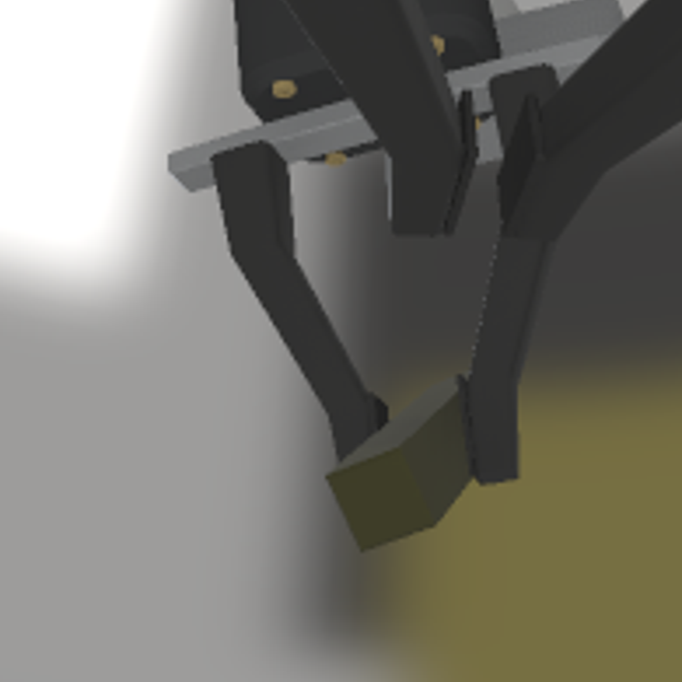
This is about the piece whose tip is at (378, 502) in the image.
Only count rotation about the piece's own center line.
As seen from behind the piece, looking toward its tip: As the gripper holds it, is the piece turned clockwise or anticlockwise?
Clockwise
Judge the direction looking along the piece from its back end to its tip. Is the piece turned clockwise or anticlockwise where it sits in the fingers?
Clockwise
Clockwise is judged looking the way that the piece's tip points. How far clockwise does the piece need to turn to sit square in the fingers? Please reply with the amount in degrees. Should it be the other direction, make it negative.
-11
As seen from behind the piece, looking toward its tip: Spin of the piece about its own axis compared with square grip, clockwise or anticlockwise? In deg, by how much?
11 degrees clockwise
